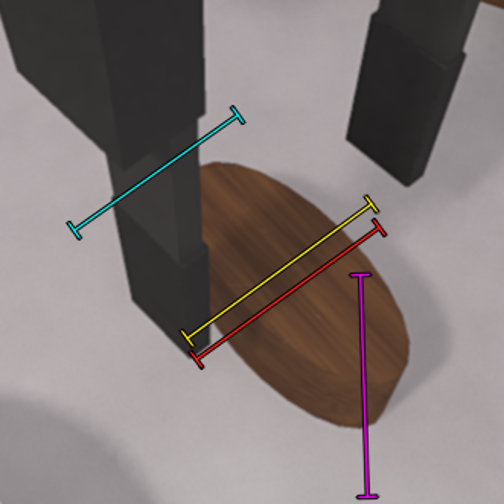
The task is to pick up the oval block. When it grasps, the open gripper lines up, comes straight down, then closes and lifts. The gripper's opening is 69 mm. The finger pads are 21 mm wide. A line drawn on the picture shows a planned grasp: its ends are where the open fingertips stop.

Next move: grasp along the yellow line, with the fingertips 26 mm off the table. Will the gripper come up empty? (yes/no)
no
